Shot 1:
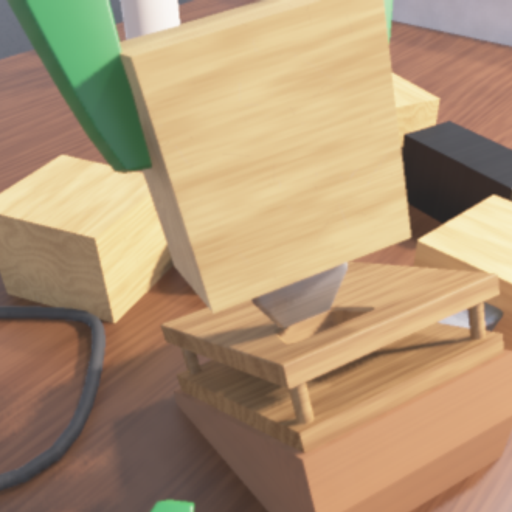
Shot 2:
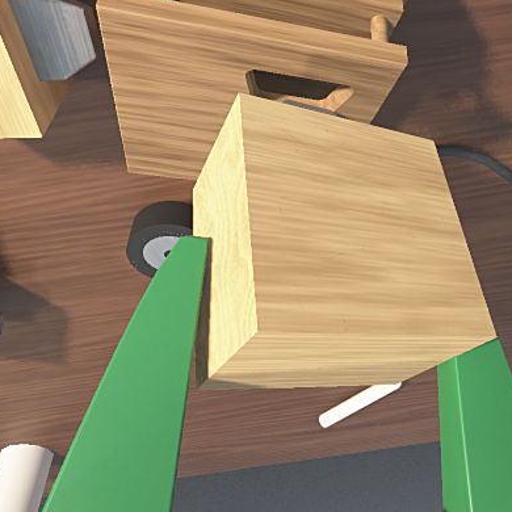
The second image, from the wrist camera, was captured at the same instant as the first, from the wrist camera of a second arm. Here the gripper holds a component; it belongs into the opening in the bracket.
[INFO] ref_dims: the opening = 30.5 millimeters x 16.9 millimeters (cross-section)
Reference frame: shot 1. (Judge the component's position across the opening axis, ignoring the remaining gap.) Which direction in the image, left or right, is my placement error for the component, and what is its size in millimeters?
Left, 4.9 mm
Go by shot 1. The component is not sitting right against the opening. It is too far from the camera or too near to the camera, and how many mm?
Too far from the camera, by 1.9 mm.
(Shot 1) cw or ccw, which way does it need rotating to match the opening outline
ccw
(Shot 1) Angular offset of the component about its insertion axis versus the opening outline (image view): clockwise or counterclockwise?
clockwise
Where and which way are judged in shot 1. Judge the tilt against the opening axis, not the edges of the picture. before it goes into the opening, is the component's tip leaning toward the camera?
no
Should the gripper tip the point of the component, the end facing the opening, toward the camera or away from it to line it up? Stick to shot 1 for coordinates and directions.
Toward the camera
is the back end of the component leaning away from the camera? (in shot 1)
no
